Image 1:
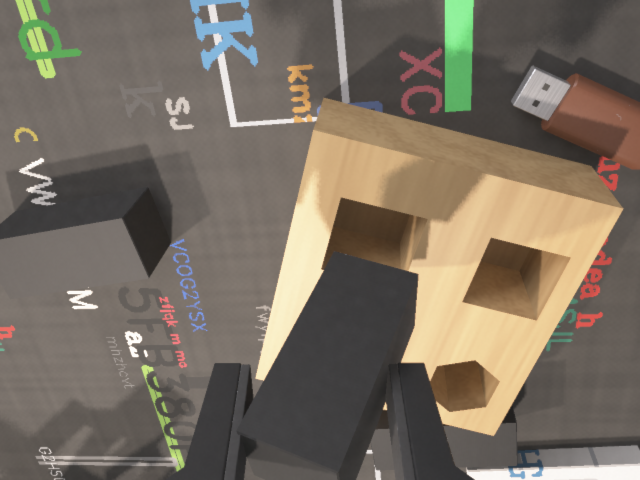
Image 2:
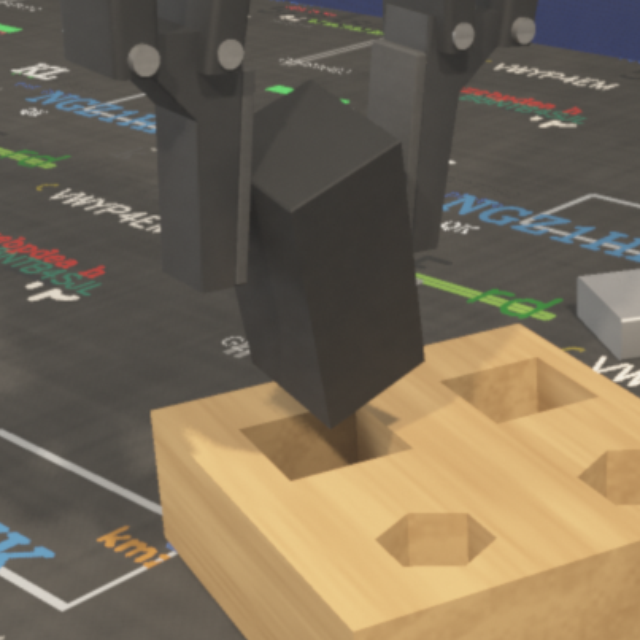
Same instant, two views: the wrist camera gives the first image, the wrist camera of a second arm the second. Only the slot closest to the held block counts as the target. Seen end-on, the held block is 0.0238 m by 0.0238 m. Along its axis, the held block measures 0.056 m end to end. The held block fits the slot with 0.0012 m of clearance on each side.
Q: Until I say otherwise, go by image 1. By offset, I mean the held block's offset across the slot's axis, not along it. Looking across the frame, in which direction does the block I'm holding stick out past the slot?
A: To the right.
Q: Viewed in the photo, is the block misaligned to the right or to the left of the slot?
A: Right
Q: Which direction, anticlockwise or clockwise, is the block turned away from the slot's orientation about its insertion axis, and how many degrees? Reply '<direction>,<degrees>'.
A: anticlockwise,13
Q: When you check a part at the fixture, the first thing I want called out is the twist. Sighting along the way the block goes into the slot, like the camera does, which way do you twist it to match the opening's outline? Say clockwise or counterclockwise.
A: clockwise
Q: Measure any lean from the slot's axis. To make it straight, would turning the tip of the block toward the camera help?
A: No
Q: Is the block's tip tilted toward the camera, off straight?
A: Yes.
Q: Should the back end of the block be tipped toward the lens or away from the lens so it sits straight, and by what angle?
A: Toward the lens, 17°
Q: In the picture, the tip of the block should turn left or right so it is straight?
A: left
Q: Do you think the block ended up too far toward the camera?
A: No
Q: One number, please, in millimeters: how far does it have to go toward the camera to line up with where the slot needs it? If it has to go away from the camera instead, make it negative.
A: +4.0 mm
